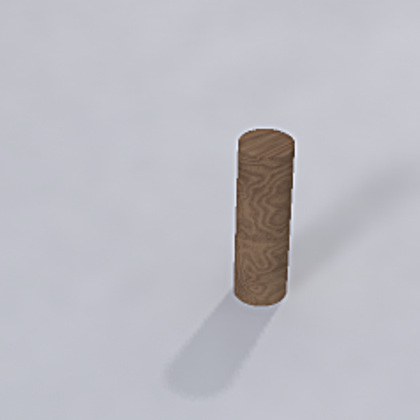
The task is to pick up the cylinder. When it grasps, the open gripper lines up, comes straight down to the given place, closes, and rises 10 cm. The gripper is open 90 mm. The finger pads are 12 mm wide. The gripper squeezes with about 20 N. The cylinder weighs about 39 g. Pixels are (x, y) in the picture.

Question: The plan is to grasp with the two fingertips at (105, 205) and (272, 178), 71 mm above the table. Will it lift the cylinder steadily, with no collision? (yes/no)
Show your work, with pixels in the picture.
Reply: Way in: a finger hits the cylinder at (291, 142).
Answer: no
